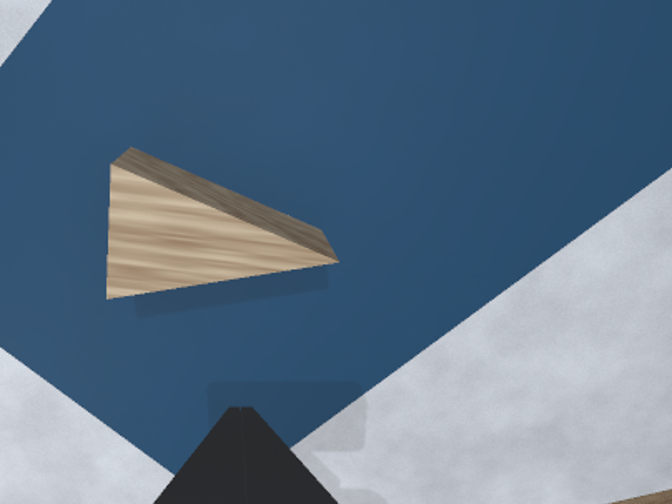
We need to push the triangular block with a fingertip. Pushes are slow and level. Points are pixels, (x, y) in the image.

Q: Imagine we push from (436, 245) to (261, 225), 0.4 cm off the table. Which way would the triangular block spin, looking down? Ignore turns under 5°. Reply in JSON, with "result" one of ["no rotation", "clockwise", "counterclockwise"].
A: {"result": "no rotation"}
